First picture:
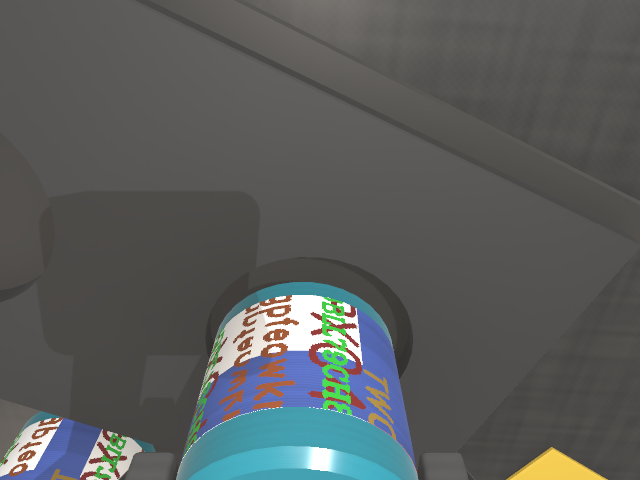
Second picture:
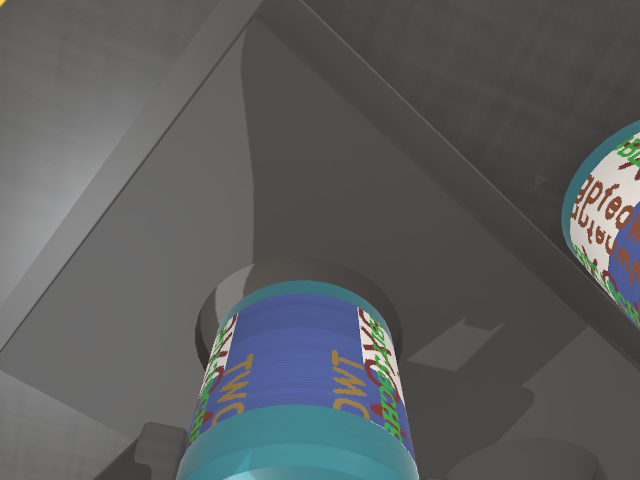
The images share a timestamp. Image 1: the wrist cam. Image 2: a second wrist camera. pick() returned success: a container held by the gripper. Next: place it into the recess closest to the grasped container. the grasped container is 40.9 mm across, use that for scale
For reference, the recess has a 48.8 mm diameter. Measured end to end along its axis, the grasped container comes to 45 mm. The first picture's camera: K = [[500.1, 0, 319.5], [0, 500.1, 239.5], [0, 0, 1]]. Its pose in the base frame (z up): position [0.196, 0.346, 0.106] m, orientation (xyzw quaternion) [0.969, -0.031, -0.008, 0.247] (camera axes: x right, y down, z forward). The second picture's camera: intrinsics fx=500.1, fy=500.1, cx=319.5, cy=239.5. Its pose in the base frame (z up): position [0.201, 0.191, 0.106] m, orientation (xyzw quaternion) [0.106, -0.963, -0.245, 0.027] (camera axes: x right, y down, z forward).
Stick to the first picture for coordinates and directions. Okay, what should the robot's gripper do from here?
It's lined up and straight, so slide it straight in.
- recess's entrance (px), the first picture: (309, 346)
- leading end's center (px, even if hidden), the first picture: (303, 350)
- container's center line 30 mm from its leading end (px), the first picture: (299, 461)
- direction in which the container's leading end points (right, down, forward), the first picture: [0.00, -0.48, 0.88]
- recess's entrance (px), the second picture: (299, 345)
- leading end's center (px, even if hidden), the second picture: (304, 349)
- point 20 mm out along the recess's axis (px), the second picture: (295, 411)
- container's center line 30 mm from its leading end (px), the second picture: (299, 460)
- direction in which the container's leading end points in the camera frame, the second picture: [0.00, -0.48, 0.88]
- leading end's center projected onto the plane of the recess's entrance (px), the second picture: (304, 345)
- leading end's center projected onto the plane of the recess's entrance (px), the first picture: (304, 347)
